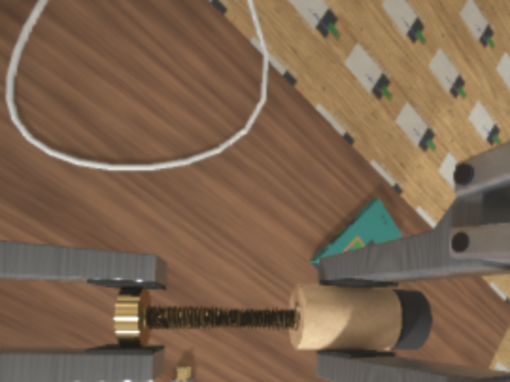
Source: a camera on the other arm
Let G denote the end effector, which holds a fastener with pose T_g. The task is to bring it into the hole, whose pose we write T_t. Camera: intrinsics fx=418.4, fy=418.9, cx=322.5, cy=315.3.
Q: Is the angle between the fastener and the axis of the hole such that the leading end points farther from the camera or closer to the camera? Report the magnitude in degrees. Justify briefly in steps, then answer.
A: If it were straight, the fastener would be seen about 75° from end-on
It's seen about 83° from end-on
Its rear end leans 83 - 75 = 8° farther from the camera, so its leading end points closer to the camera
So: Closer, 8 degrees

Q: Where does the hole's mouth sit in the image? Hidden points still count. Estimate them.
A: (296, 316)

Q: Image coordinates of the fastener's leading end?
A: (296, 318)

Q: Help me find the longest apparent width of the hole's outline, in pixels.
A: 26 px

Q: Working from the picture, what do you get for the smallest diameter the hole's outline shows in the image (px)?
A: 7 px

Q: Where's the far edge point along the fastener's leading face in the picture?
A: (295, 318)

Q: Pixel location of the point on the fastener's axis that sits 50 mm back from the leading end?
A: (137, 317)

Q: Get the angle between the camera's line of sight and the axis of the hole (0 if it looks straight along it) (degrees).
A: 75 degrees

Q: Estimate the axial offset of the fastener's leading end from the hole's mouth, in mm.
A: 0.6 mm

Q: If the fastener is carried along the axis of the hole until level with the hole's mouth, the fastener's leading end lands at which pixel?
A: (298, 319)
